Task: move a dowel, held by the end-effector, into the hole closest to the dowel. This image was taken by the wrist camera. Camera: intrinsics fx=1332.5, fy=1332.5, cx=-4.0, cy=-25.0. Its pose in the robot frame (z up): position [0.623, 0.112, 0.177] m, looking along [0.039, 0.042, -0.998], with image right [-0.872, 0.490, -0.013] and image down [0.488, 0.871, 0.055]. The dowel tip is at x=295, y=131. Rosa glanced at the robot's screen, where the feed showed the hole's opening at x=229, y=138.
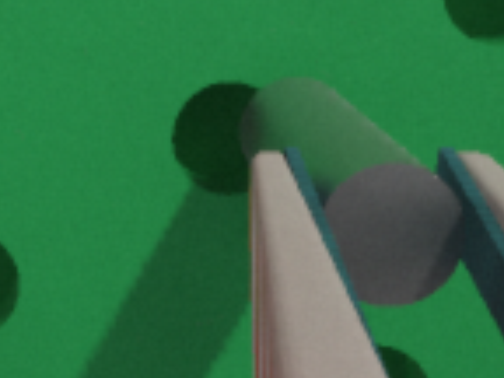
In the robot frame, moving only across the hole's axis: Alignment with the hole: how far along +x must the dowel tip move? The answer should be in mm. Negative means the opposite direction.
+7.2
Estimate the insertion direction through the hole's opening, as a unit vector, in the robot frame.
[0.00, 0.00, -1.00]
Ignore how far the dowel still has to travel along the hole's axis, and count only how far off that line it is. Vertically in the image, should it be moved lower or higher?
Lower
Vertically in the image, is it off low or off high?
High
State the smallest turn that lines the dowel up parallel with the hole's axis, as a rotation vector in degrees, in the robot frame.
[3, -1, 0]
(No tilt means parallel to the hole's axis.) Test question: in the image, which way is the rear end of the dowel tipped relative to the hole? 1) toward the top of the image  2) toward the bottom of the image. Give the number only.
2
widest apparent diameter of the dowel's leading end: 113 px
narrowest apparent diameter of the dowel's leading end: 108 px
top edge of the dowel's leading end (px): x=297, y=76
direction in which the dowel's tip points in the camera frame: [0.00, -0.12, 0.99]
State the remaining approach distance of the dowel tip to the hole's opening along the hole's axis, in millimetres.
Can't tell exactly when looking along the axis: about 0 to 10 mm. A look from the side would settle it.
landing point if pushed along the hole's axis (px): x=290, y=127
